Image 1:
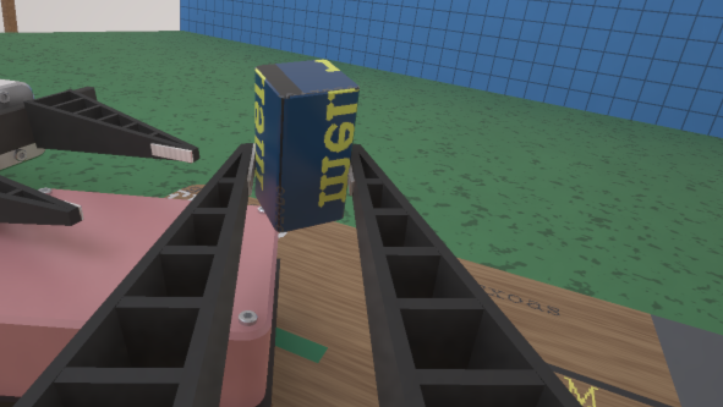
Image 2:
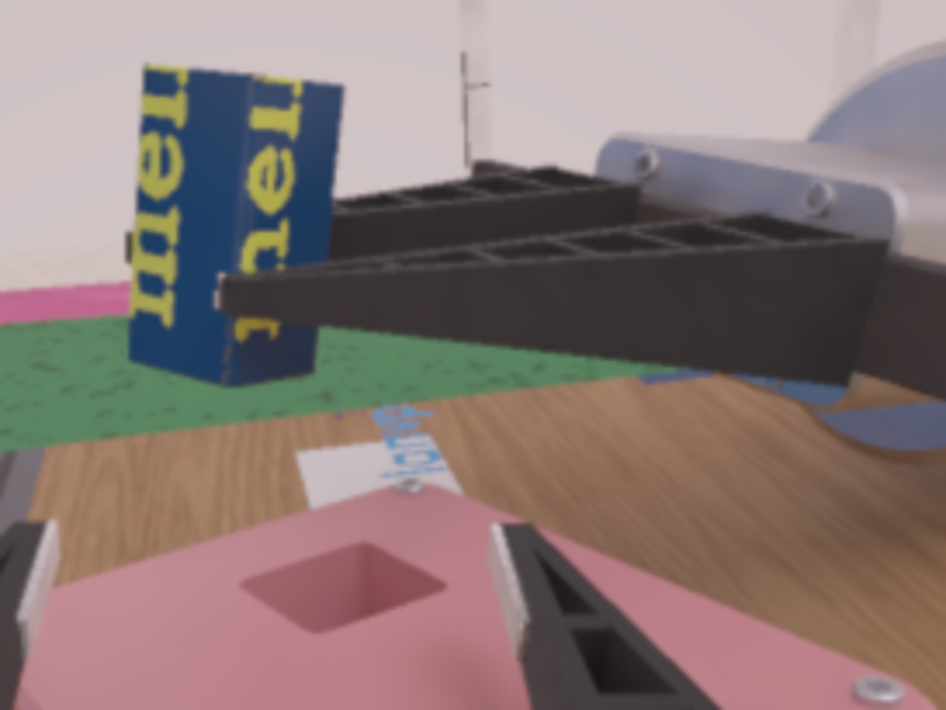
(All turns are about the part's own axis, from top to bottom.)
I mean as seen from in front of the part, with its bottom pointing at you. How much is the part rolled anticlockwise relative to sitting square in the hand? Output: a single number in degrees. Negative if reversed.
-23

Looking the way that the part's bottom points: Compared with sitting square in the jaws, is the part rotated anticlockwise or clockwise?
anticlockwise
